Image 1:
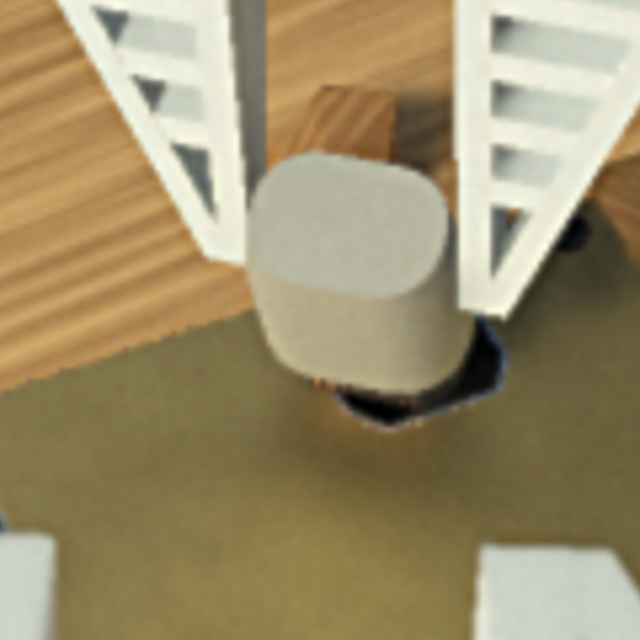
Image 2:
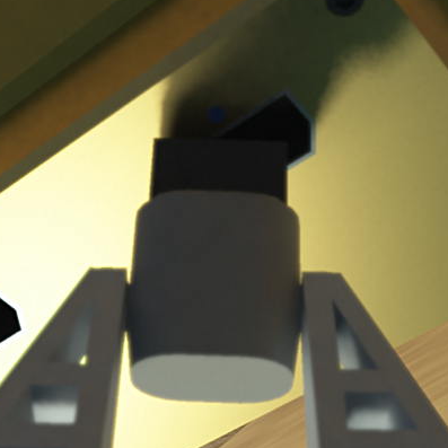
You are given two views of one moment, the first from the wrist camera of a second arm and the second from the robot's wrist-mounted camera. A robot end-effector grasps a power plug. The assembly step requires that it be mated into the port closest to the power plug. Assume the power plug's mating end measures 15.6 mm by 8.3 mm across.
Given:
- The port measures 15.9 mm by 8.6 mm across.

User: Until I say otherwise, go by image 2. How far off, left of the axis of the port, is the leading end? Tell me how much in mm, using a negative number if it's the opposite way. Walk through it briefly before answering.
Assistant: Leading end at (219, 159), port at (253, 151)
Gap along the axis ≈ 1.5 mm
Pushed straight in, it lands at (220, 151)
Its miss has a component of 33.5 px left
Scale that way ≈ 8.26 px/mm
Offset = 33.5 / 8.26 = 4.1 mm
So: +4.1
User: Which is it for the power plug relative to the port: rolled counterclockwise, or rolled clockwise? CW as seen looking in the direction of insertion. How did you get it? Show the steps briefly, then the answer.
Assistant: Across its leading end, its midline runs from (154, 156) to (284, 161)
Matched to the port, that would run from (171, 180) to (272, 135)
So it's rolled about 40° clockwise
So: clockwise
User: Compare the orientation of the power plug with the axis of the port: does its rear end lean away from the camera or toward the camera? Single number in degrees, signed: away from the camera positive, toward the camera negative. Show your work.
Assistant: Leading end at (219, 159)
20 mm back along its center line: (214, 308)
If it were straight, that would be at (217, 271)
The difference has a component of 43.3 px away from the camera
At about 6.81 px/mm, that's 43.3 / 6.81 = 6.4 mm
Its rear end leans asin(6.4 / 20) = 19° that way, so its leading end points toward the camera
So: +19
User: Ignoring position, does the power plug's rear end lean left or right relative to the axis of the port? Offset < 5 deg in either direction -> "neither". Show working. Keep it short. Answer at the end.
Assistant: Leading end at (219, 159)
20 mm back along its center line: (214, 308)
If it were straight, that would be at (217, 271)
The difference has a component of 4.9 px left
At about 9.36 px/mm, that's 4.9 / 9.36 = 0.5 mm
Its rear end leans asin(0.5 / 20) = 1° that way, so its leading end points right
So: neither
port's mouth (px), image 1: (422, 376)
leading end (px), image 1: (380, 358)
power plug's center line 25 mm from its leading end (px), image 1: (350, 241)
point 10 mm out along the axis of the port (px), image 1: (423, 304)
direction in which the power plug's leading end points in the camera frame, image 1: [0.11, 0.40, 0.91]
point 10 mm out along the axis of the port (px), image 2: (254, 203)
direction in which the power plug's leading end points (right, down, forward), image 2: [0.02, -0.85, 0.53]
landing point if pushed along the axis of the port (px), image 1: (380, 369)
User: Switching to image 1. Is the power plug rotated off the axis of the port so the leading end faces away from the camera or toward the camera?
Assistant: away
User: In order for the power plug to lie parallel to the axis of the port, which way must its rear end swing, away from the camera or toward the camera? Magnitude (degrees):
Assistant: away, 18 deg
